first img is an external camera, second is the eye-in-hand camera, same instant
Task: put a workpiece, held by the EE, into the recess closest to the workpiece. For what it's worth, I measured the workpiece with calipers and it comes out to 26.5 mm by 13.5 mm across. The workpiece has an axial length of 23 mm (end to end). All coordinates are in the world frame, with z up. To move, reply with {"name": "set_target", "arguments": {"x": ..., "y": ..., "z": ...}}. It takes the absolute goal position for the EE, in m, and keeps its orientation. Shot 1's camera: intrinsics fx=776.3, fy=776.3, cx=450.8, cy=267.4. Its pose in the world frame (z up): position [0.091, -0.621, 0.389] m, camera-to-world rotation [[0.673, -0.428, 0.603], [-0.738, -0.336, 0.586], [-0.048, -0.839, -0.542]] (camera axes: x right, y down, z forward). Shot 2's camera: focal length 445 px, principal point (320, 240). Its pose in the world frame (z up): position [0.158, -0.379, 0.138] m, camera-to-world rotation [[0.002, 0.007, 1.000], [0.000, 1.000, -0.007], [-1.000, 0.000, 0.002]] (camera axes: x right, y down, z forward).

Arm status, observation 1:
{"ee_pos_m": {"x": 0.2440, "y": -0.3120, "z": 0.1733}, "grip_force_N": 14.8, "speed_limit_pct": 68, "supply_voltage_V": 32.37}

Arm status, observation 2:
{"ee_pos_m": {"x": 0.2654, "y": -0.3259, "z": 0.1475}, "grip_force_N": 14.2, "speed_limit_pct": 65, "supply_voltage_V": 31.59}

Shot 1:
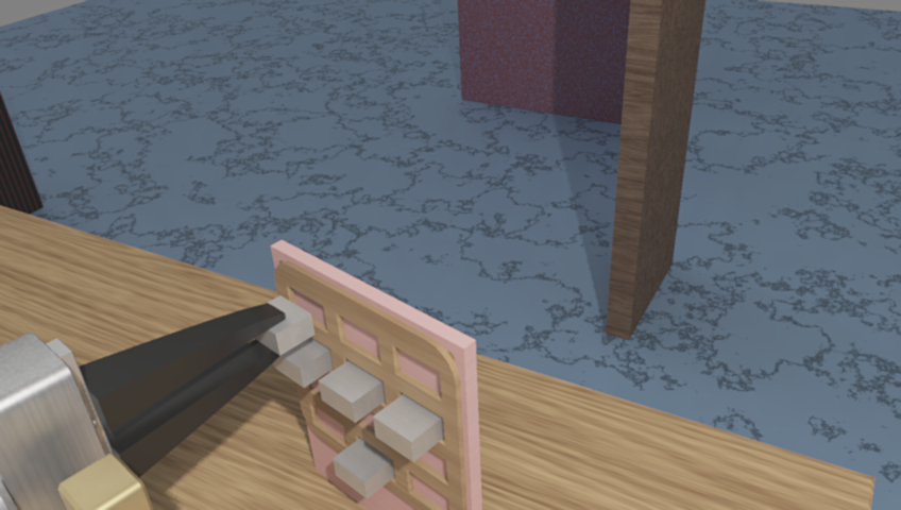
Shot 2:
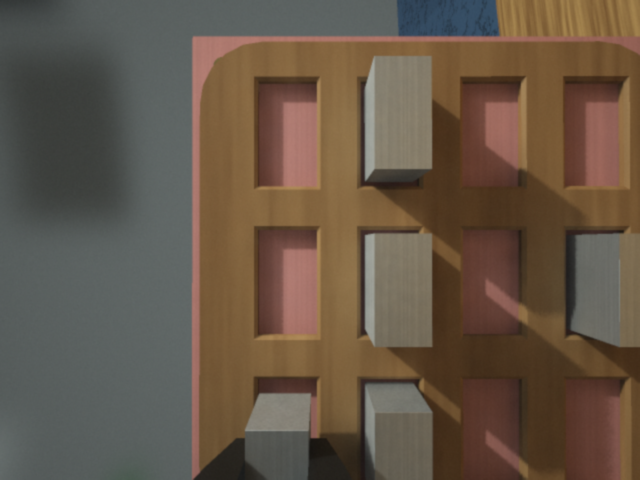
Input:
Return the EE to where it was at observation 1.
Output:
{"name": "set_target", "arguments": {"x": 0.2440, "y": -0.3120, "z": 0.1733}}

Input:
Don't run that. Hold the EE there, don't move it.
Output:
{"name": "set_target", "arguments": {"x": 0.2654, "y": -0.3259, "z": 0.1475}}
